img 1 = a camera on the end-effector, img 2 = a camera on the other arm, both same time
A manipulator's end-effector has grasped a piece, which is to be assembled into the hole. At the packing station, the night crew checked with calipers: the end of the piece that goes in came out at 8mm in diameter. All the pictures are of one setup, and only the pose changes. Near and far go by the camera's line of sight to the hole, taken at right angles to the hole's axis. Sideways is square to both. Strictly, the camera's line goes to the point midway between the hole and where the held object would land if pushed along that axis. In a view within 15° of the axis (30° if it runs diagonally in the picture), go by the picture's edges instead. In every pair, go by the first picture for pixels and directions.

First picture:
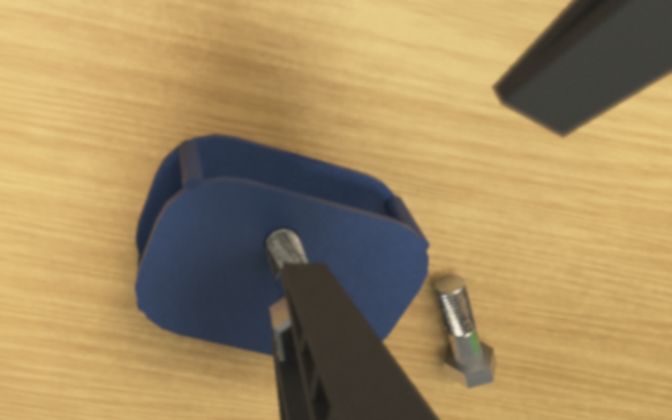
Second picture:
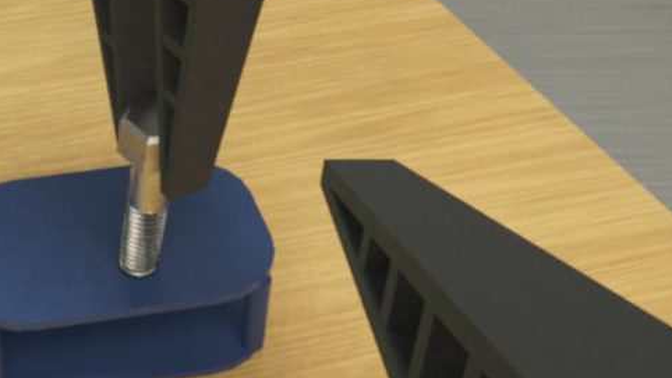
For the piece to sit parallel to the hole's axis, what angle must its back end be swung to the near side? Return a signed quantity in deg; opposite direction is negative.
-8

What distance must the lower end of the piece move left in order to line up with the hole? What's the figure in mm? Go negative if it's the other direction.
0

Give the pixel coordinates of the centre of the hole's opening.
(281,242)

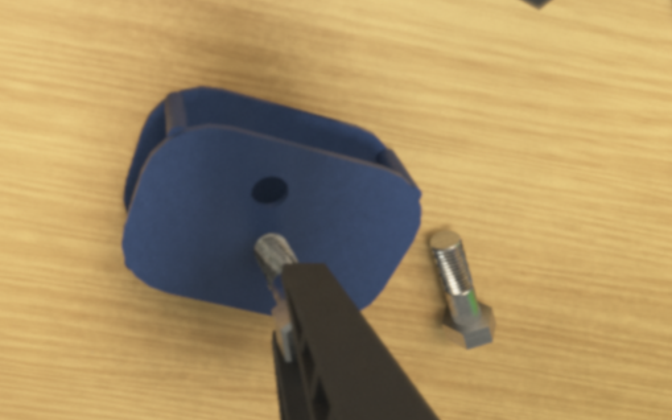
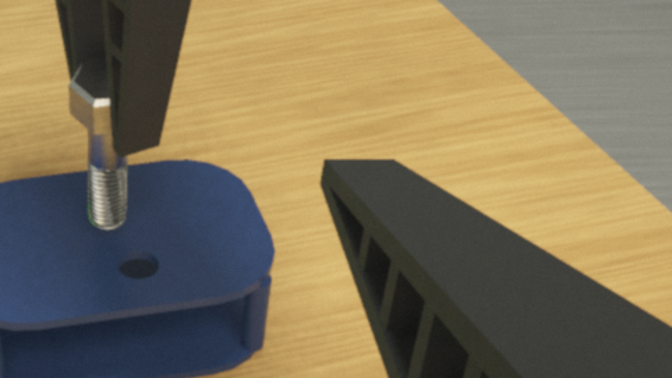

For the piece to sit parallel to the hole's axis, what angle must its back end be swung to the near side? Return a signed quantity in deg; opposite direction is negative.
-8

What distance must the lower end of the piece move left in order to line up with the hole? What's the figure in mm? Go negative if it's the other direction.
-3

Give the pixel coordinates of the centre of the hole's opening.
(269,192)

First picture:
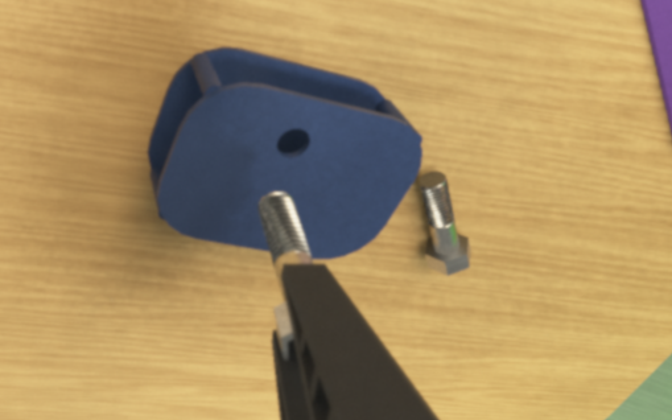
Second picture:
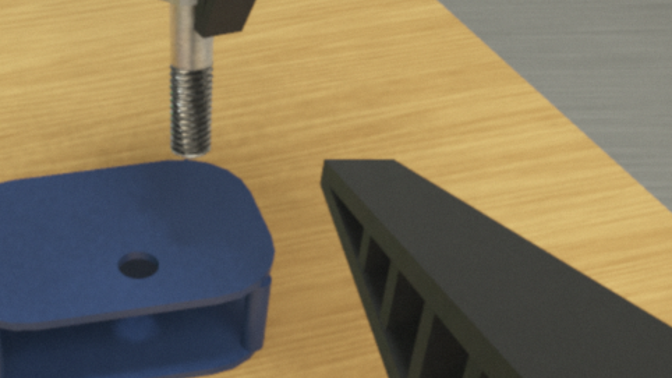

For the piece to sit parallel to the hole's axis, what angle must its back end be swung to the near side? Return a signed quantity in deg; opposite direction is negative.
+5

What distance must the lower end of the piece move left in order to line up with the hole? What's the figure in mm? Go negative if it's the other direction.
-10

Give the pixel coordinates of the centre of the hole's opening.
(293,143)
